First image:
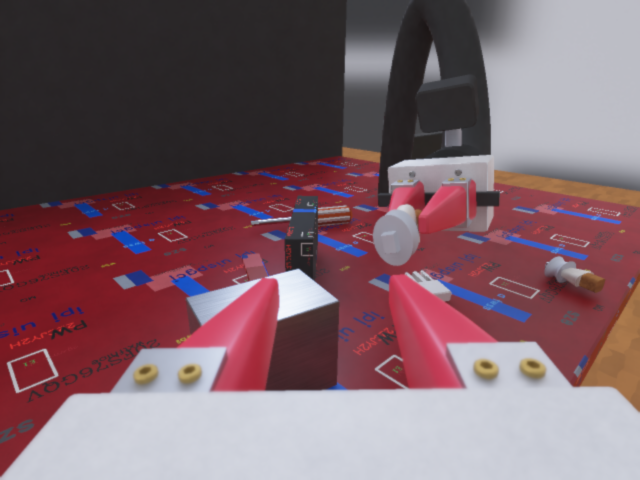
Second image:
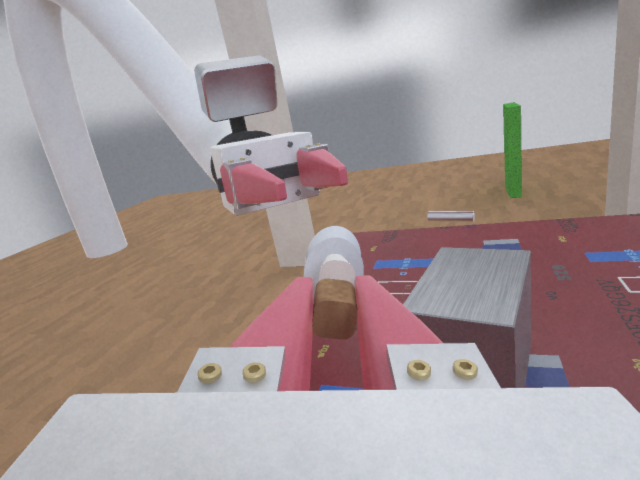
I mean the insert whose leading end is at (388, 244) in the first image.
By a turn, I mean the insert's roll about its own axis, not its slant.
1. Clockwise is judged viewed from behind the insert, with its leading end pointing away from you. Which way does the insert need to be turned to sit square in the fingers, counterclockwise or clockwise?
Counterclockwise
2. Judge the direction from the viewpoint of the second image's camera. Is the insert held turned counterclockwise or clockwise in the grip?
Clockwise
